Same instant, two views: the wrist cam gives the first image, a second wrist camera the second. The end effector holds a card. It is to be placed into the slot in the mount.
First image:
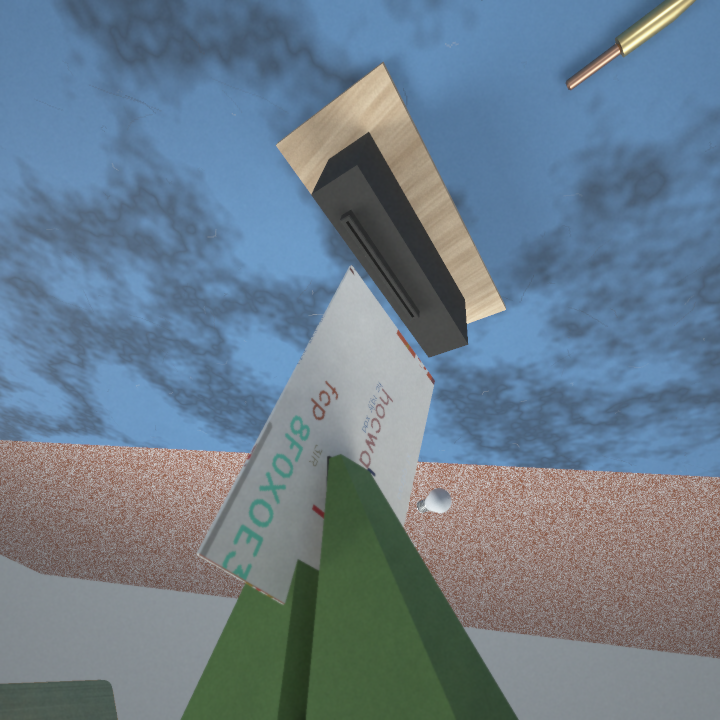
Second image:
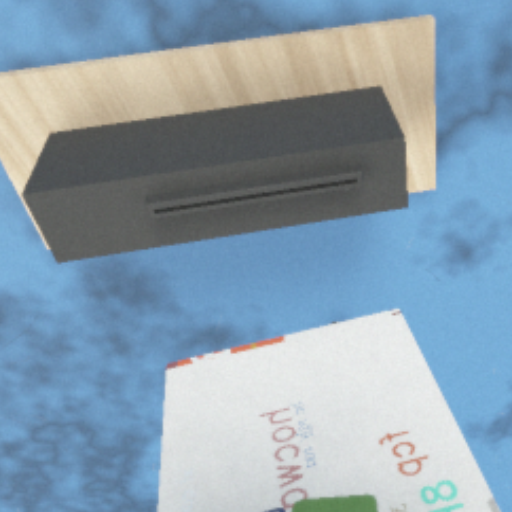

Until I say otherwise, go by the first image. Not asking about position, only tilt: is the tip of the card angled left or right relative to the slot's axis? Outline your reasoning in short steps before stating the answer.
Tip at [396, 328]
50 mm back along its center line: [353, 456]
If it were straight, that would be at [382, 460]
The difference has a component of 29.1 px left
At about 3.96 px/mm, that's 29.1 / 3.96 = 7.3 mm
Its tail end leans asin(7.3 / 50) = 8° that way, so its tip points right
Answer: right
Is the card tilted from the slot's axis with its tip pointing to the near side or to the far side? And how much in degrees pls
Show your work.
Tip at [396, 328]
50 mm back along its center line: [353, 456]
If it were straight, that would be at [382, 460]
The difference has a component of 2.4 px to the far side
At about 2.02 px/mm, that's 2.4 / 2.02 = 1.2 mm
Its tail end leans asin(1.2 / 50) = 1° that way, so its tip points to the near side
Answer: near side, 1°
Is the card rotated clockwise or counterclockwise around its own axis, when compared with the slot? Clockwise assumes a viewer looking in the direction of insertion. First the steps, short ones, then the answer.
Across its tip, its midline runs from [353, 268] to [432, 378]
Matched to the slot, that would run from [355, 268] to [430, 378]
So it's rolled about 2° counterclockwise
Answer: counterclockwise
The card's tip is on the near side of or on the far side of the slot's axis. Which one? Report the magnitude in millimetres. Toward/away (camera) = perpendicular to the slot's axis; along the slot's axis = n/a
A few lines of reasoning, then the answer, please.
The first image: tip at [396, 328], slot at [383, 273]
The second image: tip at [285, 336], slot at [256, 196]
Let g be the gap along the axis, d the offset away from the first image's camera, and s the offset to the right in the first image
s ≈ 7.8 mm
In the first image it looks 17.1 mm out along the axis: 0.57 g + 0.82 d - 0.03 s = 17.1
In the second image it looks 31.5 mm out along the axis: 0.49 g - 0.42 d + 0.76 s = 31.5
Solving: g = 44.1 mm, d = -9.5 mm
Answer: near side, 9.5 mm
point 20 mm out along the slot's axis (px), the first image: [378, 302]
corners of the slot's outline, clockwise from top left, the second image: [157, 209], [353, 179], [353, 183], [158, 213]
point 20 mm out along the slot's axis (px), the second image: [259, 237]
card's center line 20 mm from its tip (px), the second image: [296, 390]
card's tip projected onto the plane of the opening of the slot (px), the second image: [274, 231]
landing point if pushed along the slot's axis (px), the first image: [404, 257]
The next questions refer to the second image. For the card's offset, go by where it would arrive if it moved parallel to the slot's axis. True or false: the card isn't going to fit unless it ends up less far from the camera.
True
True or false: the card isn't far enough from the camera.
False
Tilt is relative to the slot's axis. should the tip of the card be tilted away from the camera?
no
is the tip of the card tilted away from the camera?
yes
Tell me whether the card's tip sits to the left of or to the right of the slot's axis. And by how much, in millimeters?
right, 4.0 mm
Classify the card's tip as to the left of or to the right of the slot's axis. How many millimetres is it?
right, 4.0 mm
